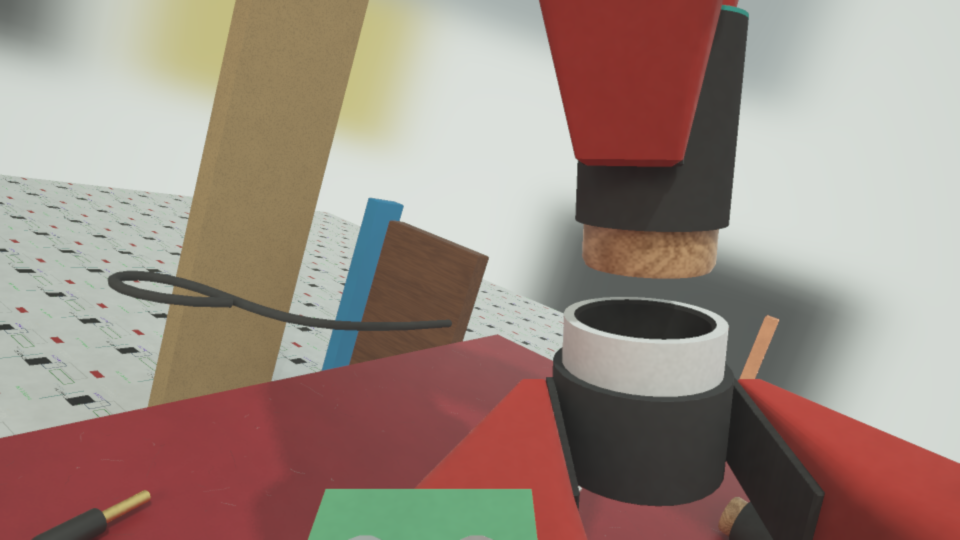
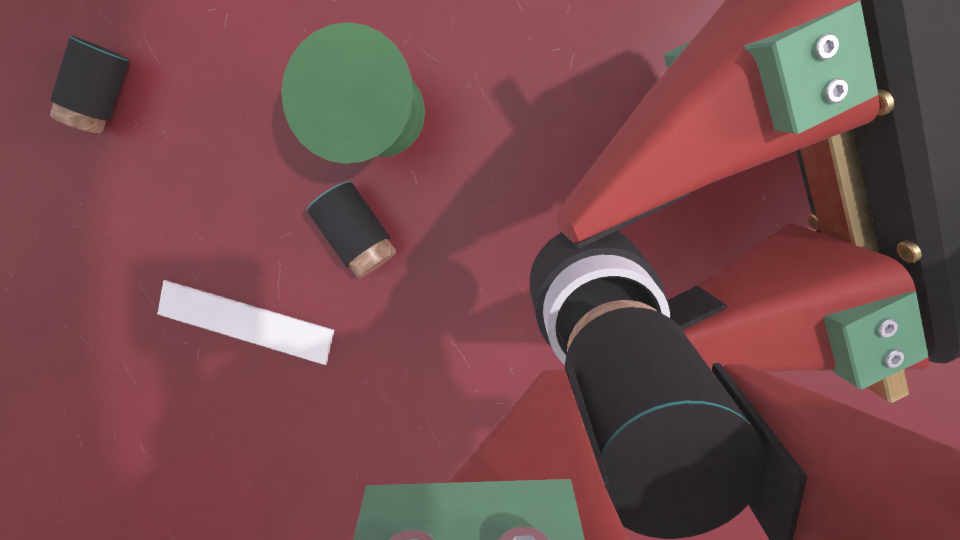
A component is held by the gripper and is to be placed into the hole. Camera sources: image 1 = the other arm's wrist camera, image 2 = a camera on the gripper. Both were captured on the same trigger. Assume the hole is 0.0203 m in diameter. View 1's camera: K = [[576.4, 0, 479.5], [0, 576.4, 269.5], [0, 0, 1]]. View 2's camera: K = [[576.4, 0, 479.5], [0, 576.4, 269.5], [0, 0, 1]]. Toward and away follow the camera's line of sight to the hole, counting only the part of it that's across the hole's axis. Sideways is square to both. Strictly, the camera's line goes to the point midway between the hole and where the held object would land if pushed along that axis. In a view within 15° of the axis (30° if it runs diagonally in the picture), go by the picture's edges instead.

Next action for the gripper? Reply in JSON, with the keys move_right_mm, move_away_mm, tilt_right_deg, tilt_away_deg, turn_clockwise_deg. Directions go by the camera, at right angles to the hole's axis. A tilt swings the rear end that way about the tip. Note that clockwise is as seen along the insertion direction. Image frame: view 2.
{"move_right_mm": 0.0, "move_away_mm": 0.0, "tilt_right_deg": 0, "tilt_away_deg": 0, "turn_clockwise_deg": 0}
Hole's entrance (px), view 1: (643, 317)
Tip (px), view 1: (646, 264)
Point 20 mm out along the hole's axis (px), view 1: (651, 189)
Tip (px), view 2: (618, 345)
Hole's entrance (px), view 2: (608, 325)
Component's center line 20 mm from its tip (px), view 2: (648, 407)
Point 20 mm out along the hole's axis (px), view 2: (634, 378)
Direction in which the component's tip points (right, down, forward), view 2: [-0.01, -0.36, 0.93]
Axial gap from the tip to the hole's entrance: 8 mm
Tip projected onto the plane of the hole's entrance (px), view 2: (608, 325)
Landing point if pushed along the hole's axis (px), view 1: (643, 317)
